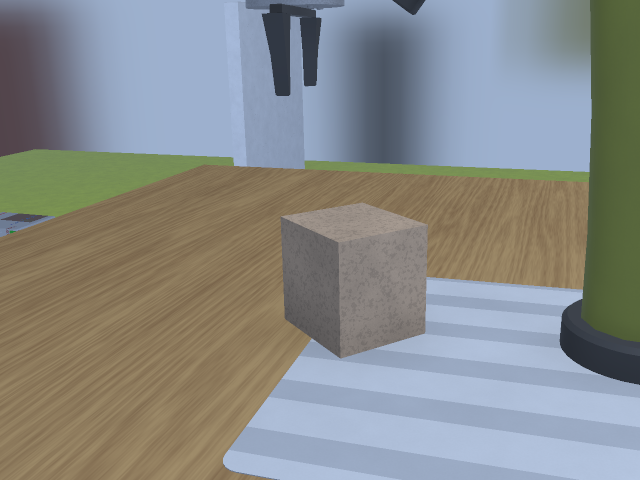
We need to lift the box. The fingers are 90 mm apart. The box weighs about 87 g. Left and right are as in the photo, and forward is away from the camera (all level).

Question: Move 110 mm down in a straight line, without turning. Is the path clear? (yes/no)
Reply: yes
